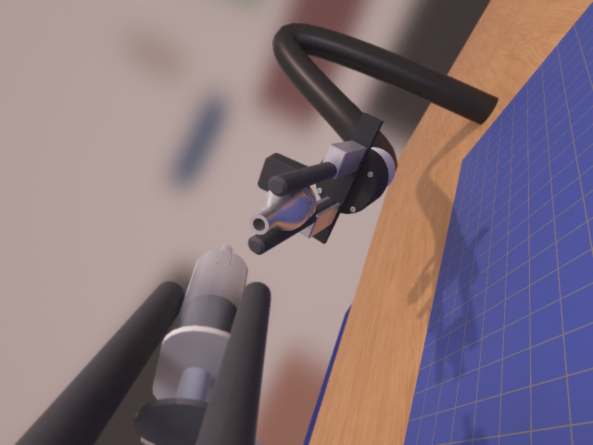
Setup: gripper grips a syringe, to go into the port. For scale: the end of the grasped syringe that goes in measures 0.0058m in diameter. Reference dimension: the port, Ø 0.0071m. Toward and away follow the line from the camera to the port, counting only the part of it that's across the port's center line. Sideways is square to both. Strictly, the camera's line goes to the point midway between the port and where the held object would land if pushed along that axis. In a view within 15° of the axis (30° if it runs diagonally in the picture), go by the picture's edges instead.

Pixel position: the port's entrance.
[259, 224]

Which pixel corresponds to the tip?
[227, 248]

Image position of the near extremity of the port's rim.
[263, 221]

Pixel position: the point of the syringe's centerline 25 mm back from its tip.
[217, 289]

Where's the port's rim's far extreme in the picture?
[254, 227]

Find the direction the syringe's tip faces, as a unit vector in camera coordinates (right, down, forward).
[-0.02, -0.57, 0.82]

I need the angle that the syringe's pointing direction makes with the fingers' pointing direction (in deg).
21°

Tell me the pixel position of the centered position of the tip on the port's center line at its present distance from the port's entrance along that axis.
[226, 245]

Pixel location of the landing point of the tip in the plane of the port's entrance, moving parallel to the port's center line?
[259, 227]

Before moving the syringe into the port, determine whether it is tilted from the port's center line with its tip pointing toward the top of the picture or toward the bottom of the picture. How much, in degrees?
Up, 26°

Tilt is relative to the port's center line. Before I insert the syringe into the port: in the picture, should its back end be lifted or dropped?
Lifted

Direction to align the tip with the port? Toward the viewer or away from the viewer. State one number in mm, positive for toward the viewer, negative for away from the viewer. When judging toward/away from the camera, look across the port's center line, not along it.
+1.0

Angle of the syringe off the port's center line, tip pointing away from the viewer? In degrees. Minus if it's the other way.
+8

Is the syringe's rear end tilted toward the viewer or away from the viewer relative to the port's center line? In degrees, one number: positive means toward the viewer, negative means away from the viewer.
+8
